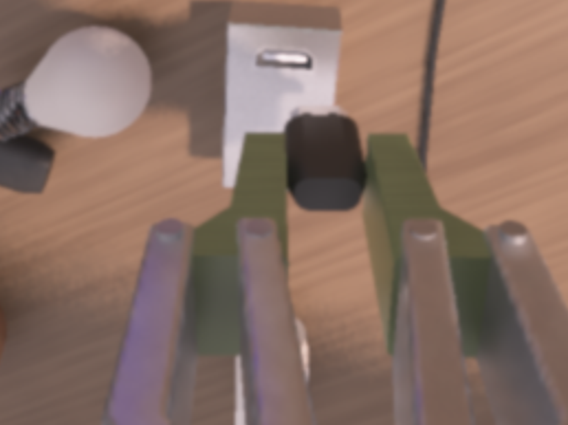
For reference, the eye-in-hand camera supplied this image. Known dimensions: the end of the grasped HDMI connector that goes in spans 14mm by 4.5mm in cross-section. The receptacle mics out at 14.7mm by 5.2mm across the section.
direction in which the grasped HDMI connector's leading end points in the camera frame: [0.01, -0.40, 0.92]
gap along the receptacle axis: 15.1 mm
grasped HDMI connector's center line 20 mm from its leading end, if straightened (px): (319,158)
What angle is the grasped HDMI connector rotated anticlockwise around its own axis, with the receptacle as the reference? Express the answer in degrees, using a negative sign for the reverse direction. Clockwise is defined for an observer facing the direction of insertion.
3
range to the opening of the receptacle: 20.4 cm
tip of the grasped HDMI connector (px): (318,113)
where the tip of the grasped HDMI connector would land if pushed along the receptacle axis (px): (318,84)
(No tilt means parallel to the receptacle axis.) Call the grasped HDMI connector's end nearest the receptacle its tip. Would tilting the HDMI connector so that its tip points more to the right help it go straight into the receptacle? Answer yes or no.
yes
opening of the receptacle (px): (284,59)
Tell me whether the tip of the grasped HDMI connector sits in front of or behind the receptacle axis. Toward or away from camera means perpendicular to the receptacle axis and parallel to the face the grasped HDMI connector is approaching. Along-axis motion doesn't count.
behind
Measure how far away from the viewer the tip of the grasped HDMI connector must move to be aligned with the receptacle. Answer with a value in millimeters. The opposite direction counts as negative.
-7.1
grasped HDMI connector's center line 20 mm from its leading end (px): (323,158)
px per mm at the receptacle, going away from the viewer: 3.5
